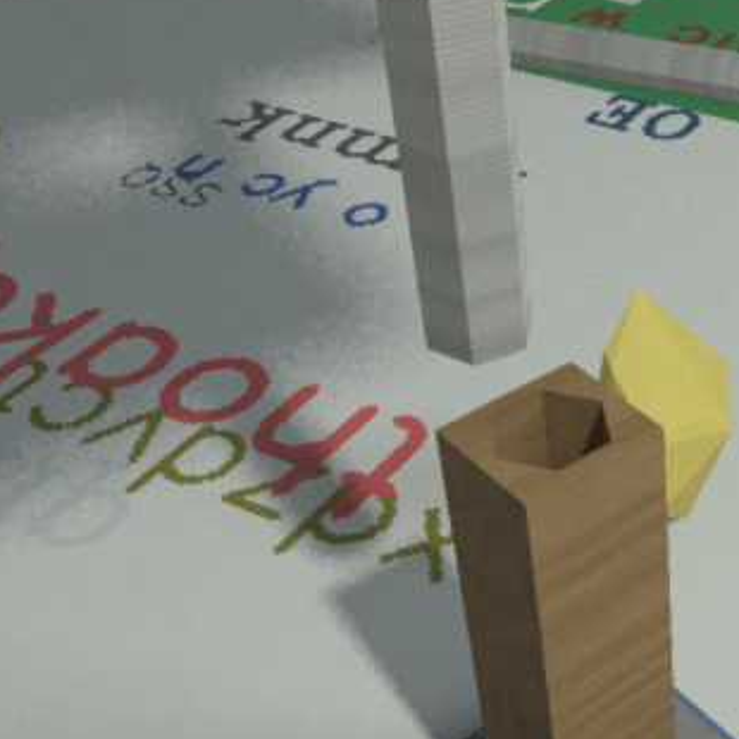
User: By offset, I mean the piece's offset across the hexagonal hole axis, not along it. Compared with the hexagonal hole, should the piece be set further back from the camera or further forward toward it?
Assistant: Further forward
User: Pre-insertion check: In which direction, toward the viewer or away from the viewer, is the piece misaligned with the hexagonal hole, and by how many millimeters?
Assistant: Away from the viewer, 7.6 mm
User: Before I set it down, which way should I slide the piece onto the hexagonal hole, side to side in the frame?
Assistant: Right
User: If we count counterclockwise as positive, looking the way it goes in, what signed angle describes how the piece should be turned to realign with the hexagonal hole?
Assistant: 12°
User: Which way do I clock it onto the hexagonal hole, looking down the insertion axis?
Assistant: Counterclockwise
